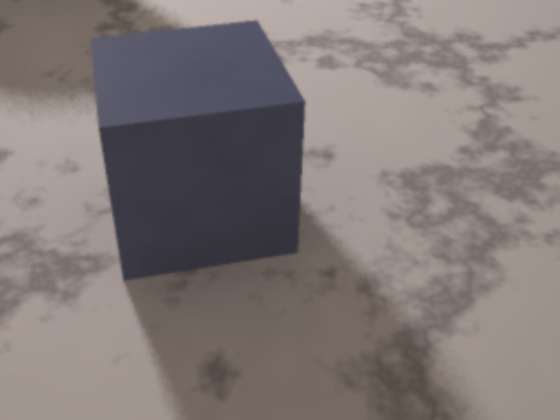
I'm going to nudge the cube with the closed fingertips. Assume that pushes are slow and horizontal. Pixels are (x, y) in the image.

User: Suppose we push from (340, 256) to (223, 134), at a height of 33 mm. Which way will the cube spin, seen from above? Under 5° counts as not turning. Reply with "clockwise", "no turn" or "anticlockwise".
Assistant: anticlockwise
